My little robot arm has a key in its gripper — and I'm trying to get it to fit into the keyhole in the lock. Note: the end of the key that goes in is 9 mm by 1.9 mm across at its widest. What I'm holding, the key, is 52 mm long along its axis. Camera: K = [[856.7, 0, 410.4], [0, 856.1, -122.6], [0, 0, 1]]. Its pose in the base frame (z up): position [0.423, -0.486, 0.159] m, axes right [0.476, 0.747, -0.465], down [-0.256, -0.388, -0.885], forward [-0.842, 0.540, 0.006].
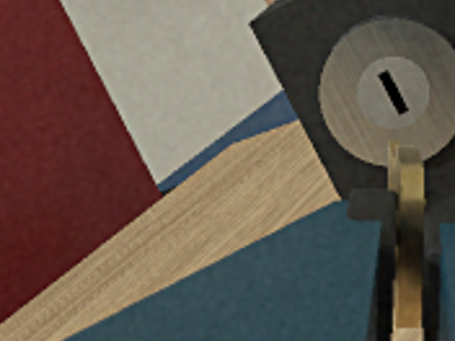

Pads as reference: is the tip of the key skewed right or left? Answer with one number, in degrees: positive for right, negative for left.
-4
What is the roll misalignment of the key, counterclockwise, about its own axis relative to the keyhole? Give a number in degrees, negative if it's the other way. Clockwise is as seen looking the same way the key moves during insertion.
-30
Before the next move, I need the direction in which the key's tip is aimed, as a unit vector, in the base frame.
[-0.89, 0.46, -0.04]
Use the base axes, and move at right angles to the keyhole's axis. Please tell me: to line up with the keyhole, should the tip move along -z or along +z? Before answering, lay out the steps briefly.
Move right ≈ -0.4 mm, along [0.48, 0.74, -0.47]
Move down in the image ≈ -6.6 mm, along [-0.25, -0.39, -0.89]
z: -0.4 × -0.47 + -6.6 × -0.89 = 6.1 mm
Final answer: +z
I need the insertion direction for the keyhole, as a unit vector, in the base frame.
[-0.84, 0.54, 0.00]
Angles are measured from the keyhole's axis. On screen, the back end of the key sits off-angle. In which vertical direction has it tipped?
Up
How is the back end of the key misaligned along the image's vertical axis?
Tilted up
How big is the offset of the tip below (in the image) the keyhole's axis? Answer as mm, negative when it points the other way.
+6.6
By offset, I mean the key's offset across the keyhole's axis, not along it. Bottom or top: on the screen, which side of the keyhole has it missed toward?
bottom
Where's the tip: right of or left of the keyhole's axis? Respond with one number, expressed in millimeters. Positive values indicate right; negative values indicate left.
+0.4
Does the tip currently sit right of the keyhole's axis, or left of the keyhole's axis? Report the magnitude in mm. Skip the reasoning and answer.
right, 0.4 mm
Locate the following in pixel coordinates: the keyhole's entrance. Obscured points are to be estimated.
(393, 92)
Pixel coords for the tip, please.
(393, 155)
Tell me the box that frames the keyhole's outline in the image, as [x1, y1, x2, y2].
[377, 69, 409, 115]
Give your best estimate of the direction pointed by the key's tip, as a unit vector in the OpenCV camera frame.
[-0.06, 0.08, 0.99]
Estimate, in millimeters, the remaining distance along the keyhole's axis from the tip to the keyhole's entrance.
Can't tell exactly from nearly end-on: roughly 15 to 34 mm. A look from the side would settle it.
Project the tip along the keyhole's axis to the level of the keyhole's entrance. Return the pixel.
(395, 124)
